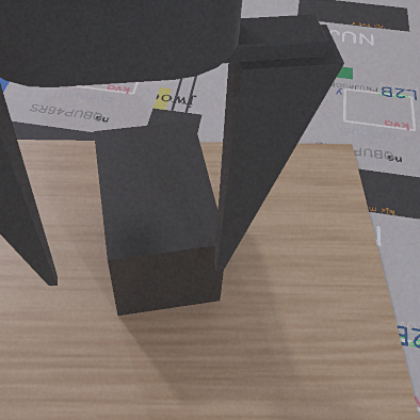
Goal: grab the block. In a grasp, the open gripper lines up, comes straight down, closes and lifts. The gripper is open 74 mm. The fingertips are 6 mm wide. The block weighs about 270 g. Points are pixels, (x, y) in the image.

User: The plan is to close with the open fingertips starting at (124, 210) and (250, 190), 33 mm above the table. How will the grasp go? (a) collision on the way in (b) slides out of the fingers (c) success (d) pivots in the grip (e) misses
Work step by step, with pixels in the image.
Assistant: Way in: a finger hits the block at (122, 186).
Answer: a
